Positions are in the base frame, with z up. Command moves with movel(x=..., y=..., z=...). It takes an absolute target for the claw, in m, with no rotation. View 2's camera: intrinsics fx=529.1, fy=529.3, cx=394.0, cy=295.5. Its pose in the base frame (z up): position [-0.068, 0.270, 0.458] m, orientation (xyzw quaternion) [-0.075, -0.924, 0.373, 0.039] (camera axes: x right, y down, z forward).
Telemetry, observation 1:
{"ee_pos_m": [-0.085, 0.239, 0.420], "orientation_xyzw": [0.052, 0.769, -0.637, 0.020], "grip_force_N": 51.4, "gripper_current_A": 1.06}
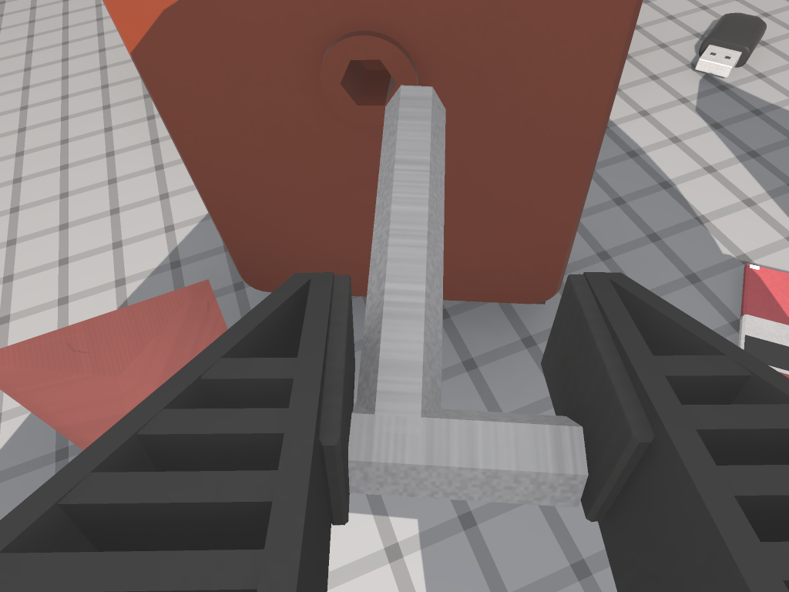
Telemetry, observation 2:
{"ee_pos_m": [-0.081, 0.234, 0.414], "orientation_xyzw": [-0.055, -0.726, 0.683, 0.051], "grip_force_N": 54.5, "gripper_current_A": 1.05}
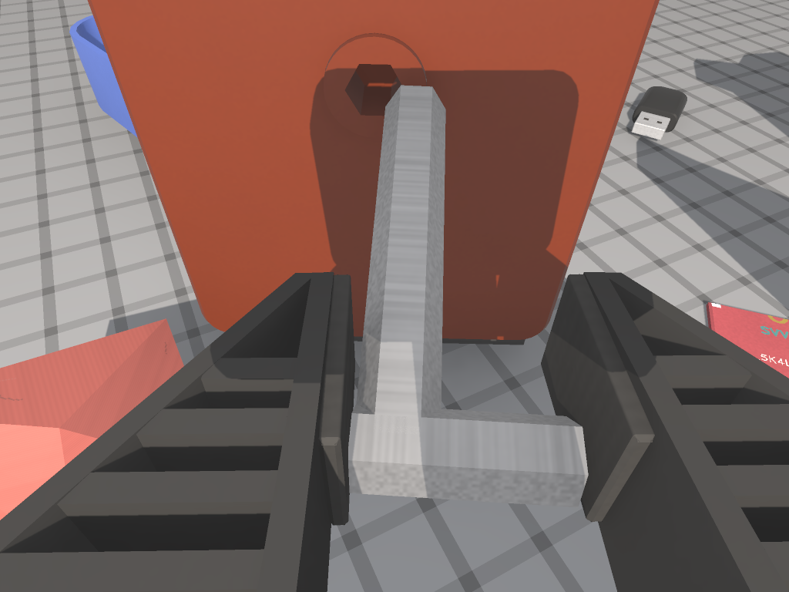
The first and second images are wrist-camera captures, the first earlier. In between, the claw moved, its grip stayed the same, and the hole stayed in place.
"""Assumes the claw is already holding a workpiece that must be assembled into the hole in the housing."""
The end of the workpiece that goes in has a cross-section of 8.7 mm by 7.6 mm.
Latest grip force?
54.5 N

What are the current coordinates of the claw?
[-0.081, 0.234, 0.414]

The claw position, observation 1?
[-0.085, 0.239, 0.420]

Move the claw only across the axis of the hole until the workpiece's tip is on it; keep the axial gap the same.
movel(x=-0.075, y=0.233, z=0.415)
